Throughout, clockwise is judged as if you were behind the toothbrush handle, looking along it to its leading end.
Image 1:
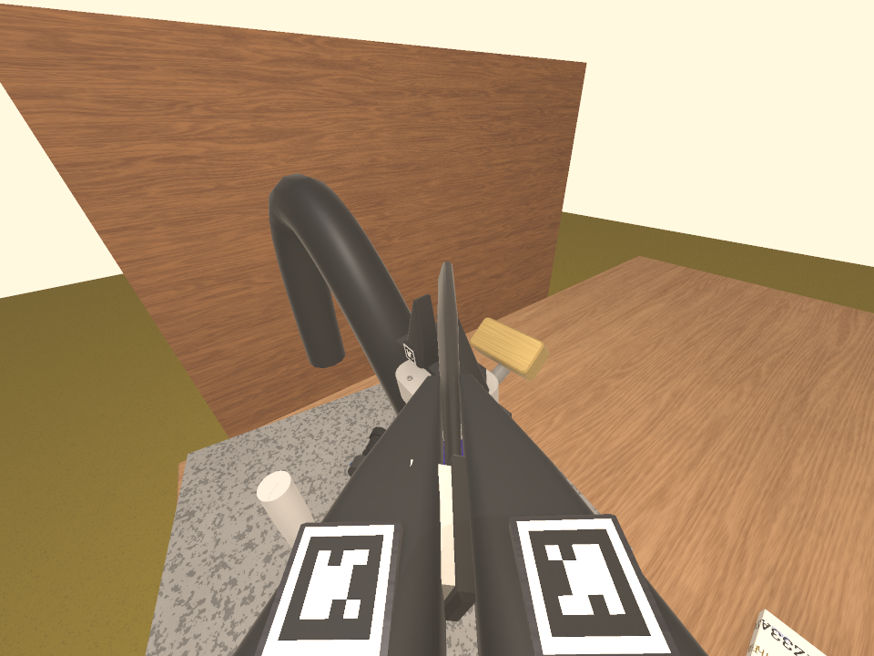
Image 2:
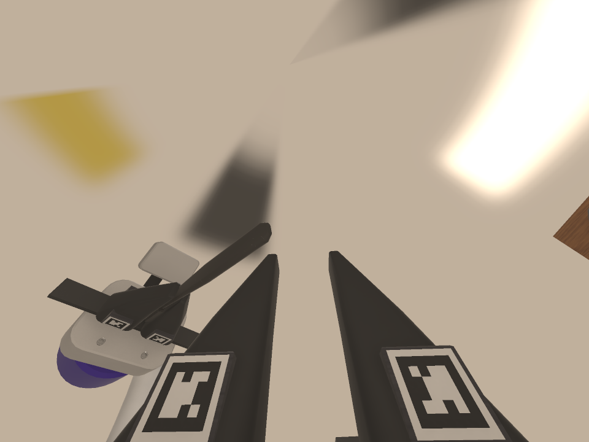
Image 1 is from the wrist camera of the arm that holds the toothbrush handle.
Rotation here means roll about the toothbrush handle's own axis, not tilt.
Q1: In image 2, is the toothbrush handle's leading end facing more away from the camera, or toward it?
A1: toward

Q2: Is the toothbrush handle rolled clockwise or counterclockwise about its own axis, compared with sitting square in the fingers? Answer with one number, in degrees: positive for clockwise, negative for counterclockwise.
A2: 18
